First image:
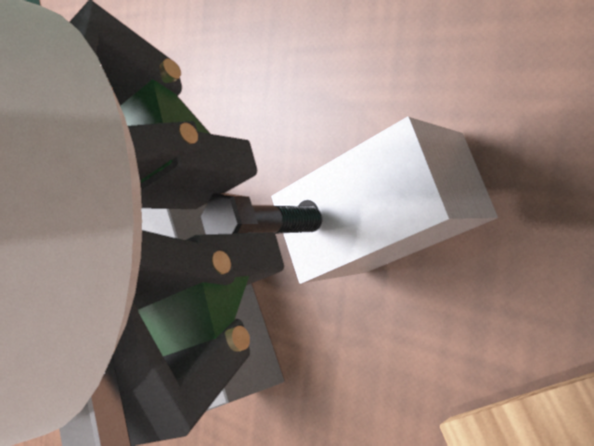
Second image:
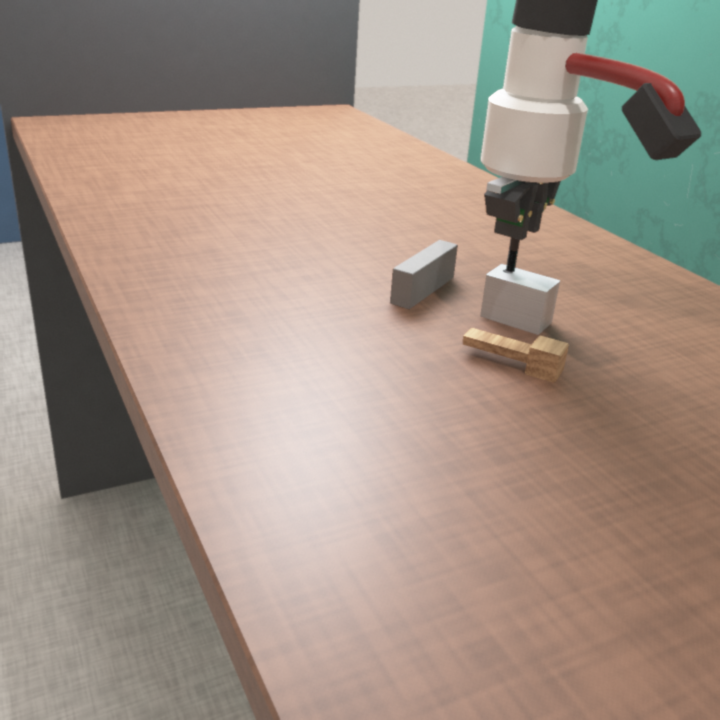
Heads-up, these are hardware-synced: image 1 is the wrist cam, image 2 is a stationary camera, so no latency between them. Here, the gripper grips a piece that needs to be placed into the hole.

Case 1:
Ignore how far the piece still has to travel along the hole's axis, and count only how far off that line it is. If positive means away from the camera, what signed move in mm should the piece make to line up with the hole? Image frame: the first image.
+3.6 mm

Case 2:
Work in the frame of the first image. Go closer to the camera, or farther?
Farther.

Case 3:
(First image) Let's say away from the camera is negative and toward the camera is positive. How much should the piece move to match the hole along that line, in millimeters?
-3.6 mm

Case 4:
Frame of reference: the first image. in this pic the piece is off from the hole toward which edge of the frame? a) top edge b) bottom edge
b

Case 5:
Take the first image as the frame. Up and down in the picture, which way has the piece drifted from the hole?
Down
